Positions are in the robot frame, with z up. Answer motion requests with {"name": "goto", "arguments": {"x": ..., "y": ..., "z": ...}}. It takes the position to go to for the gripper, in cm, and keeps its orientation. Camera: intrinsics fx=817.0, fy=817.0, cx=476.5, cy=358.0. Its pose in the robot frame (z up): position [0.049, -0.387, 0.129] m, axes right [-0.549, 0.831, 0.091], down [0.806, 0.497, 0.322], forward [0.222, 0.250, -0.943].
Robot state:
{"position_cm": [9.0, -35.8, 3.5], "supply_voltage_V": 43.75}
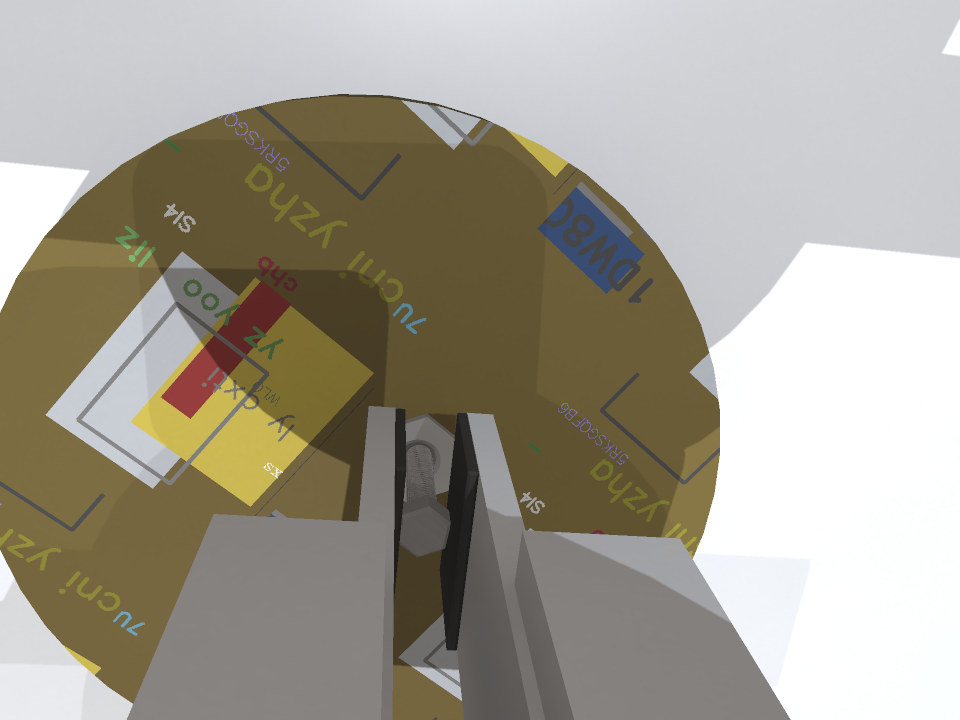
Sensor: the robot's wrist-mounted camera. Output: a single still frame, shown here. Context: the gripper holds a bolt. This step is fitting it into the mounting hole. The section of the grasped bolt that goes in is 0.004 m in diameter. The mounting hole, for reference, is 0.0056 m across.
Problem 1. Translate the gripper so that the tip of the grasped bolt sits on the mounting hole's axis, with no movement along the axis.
{"name": "goto", "arguments": {"x": 9.1, "y": -35.8, "z": 3.5}}
